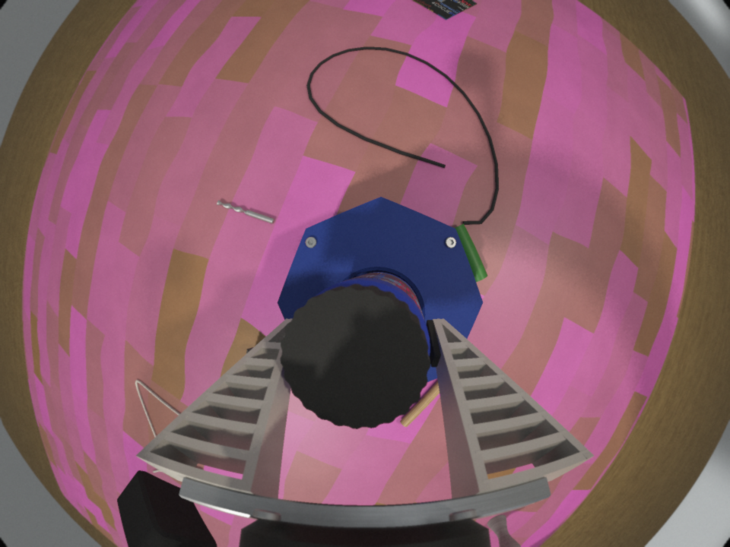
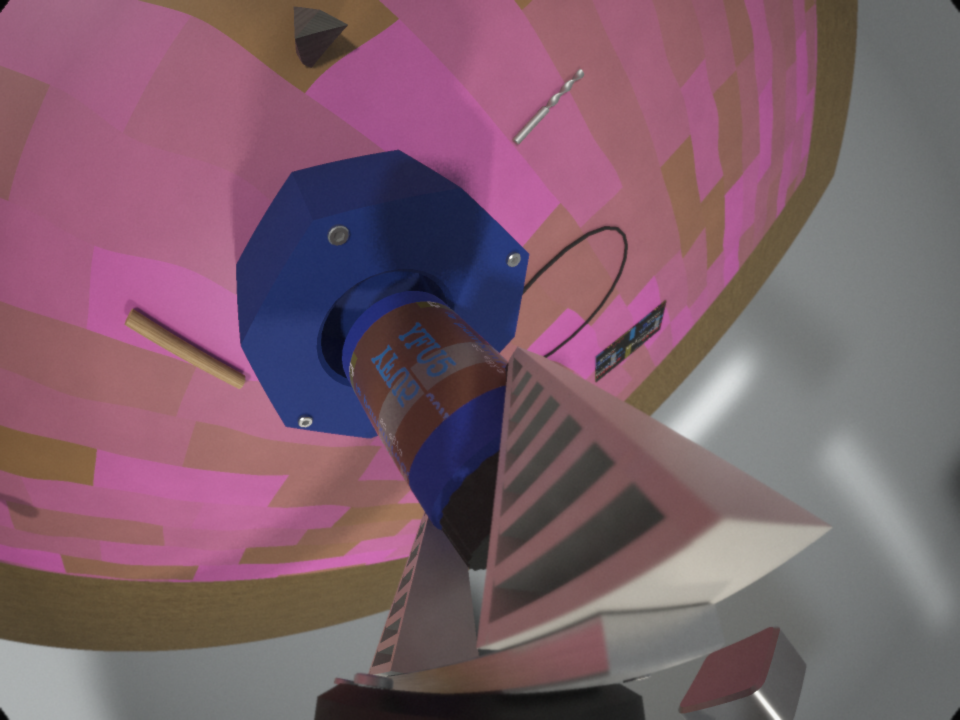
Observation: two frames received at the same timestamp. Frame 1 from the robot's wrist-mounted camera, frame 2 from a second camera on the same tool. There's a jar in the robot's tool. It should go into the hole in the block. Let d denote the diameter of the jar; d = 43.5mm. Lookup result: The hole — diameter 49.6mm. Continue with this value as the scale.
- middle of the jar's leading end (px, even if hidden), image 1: [378, 312]
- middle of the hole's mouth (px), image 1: [377, 315]
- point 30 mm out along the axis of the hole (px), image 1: [377, 328]
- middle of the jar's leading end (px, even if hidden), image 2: [398, 344]
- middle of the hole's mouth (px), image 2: [389, 334]
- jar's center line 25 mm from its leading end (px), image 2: [431, 386]
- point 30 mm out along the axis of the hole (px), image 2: [425, 394]
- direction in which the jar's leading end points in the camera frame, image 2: [-0.56, -0.56, 0.61]
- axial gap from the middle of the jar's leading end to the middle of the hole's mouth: 4.2 mm
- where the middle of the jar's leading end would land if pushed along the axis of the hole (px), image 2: [394, 336]
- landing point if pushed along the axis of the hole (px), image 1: [378, 311]
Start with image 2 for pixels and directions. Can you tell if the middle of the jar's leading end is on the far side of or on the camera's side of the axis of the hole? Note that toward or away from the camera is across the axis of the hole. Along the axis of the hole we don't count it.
far side
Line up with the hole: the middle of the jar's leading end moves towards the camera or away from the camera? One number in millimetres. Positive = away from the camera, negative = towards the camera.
-2.2
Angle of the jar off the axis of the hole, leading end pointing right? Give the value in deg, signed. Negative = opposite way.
-4.1
